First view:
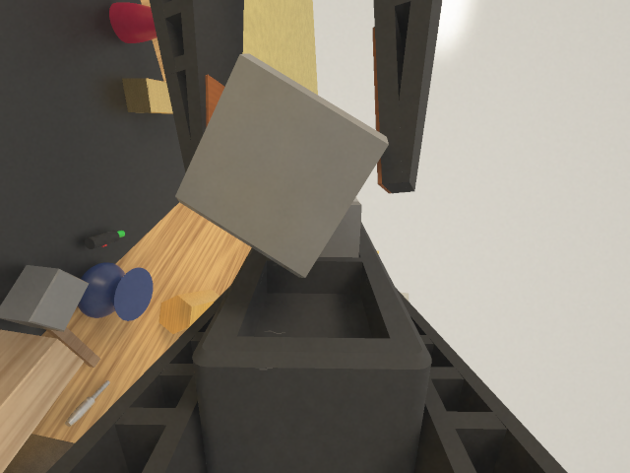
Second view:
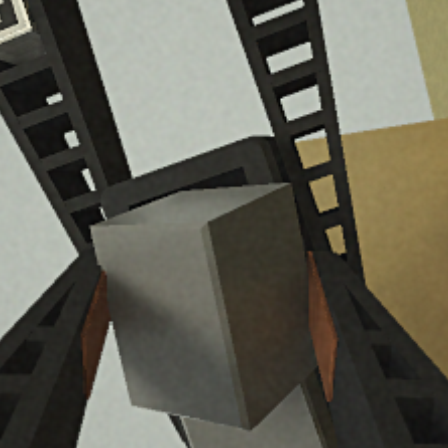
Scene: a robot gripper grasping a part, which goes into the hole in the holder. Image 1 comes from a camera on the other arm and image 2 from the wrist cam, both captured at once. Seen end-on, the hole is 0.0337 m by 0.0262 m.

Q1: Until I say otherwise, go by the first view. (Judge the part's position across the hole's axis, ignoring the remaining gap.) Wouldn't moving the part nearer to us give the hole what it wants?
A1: Yes

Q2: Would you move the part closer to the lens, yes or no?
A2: Yes
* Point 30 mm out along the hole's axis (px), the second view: (180, 294)

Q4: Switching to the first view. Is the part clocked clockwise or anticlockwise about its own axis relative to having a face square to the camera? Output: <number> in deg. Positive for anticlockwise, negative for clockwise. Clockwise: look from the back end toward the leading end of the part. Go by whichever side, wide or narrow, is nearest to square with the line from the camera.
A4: -10
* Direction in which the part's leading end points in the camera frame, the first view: [-0.50, 0.83, 0.25]
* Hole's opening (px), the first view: (314, 290)
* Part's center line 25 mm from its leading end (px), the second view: (165, 323)

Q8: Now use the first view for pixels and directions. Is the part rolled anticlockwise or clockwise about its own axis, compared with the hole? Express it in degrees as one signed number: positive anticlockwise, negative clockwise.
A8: -11
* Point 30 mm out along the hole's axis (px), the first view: (316, 150)

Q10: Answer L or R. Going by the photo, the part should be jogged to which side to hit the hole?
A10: R

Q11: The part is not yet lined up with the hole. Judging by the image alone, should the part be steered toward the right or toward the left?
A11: Toward the right
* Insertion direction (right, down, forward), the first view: [-0.01, 0.95, 0.31]
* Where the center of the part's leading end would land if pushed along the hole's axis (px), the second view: (259, 256)
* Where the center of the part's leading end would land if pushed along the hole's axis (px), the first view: (269, 285)
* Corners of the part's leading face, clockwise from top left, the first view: (180, 202), (247, 191), (323, 238), (299, 277)
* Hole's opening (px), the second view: (210, 261)
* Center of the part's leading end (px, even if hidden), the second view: (251, 269)
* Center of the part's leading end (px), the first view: (267, 224)

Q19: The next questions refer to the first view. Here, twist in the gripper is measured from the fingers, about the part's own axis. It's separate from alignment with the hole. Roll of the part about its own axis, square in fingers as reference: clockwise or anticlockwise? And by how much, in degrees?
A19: Anticlockwise, 15°
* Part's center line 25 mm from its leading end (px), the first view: (327, 116)

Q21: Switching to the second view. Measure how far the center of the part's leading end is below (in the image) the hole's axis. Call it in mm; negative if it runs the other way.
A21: -1.4
